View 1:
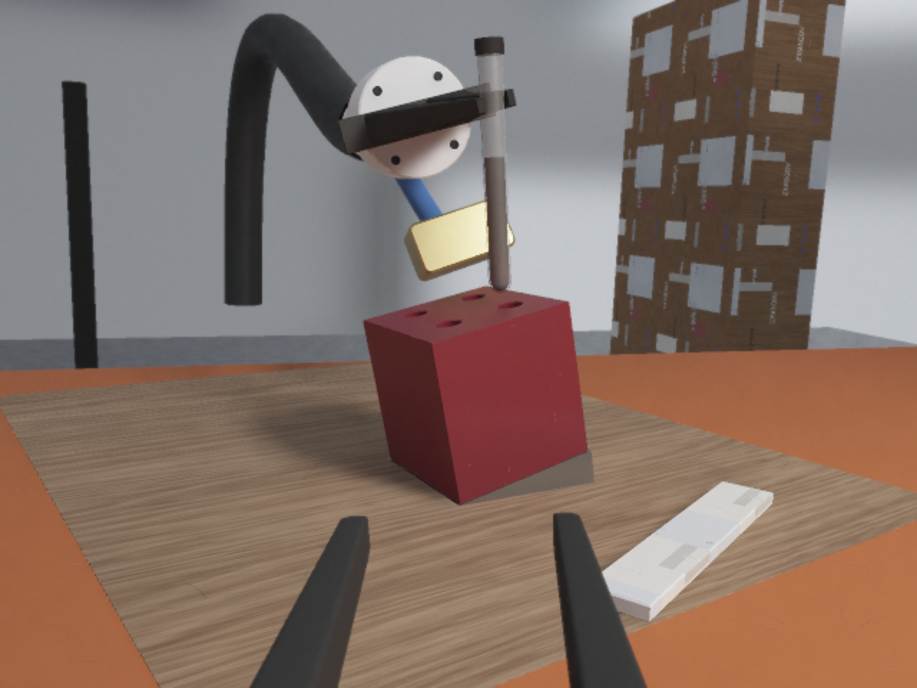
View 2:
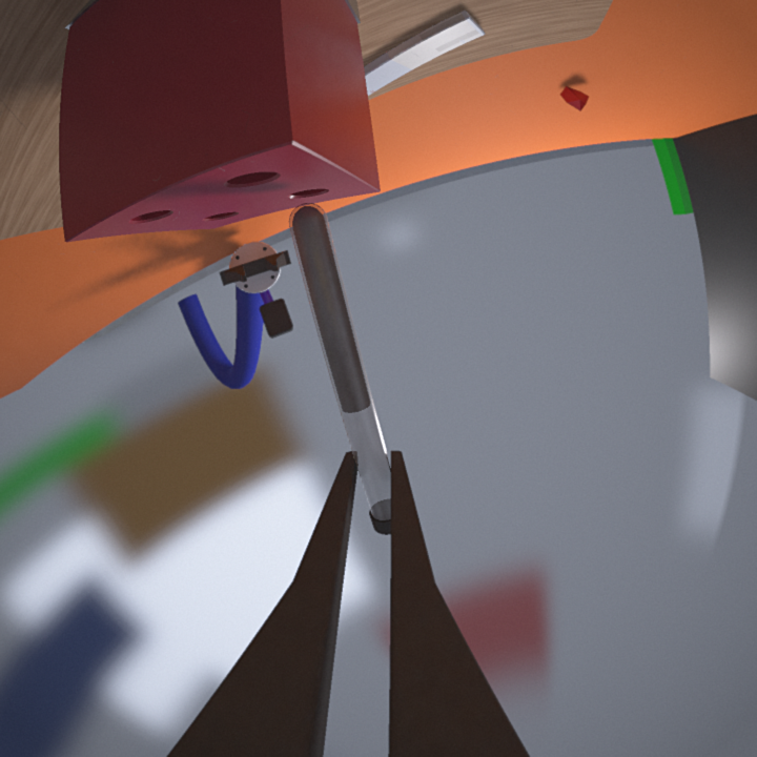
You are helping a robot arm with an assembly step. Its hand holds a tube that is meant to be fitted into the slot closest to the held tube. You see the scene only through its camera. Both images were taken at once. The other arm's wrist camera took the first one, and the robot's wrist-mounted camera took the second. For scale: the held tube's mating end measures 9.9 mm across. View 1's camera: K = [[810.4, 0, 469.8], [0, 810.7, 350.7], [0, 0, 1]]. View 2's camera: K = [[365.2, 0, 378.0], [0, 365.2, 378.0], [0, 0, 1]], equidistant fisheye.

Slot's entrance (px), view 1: [509, 305]
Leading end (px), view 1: [500, 292]
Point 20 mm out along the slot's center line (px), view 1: [502, 258]
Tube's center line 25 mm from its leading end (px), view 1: [497, 234]
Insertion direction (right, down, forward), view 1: [0.16, 0.95, 0.28]
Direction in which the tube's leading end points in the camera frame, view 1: [0.05, 0.96, 0.26]
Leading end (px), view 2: [303, 203]
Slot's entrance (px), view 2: [308, 193]
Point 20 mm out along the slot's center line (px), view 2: [317, 262]
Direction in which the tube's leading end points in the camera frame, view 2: [-0.22, -0.91, -0.35]
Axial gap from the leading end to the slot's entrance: 4.1 mm
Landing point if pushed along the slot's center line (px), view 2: [301, 188]
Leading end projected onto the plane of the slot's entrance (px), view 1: [501, 301]

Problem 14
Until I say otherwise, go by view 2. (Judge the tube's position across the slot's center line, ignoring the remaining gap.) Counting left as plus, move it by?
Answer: -1.6 mm

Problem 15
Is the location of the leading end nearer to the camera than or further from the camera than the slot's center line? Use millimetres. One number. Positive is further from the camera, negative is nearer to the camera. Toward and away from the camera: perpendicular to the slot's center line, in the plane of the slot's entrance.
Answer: -8.7

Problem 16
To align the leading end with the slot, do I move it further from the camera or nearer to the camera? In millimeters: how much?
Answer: Further, 8.7 mm

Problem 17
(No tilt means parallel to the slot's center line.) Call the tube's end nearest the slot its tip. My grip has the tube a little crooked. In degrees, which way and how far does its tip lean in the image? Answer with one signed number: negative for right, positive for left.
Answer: 6.0°

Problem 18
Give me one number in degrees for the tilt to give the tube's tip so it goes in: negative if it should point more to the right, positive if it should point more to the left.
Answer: -6.0°

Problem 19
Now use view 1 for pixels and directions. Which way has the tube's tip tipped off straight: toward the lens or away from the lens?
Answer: Toward the lens, by 1.5°.

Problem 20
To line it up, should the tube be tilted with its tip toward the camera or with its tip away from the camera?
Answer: Tilt it 1.5° with its tip away from the camera.

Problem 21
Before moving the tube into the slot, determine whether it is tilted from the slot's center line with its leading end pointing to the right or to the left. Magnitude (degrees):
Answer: Left, 5.8°

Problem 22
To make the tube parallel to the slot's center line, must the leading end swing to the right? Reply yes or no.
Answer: Yes

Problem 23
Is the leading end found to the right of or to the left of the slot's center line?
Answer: Left

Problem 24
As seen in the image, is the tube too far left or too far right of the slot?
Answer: Too far left
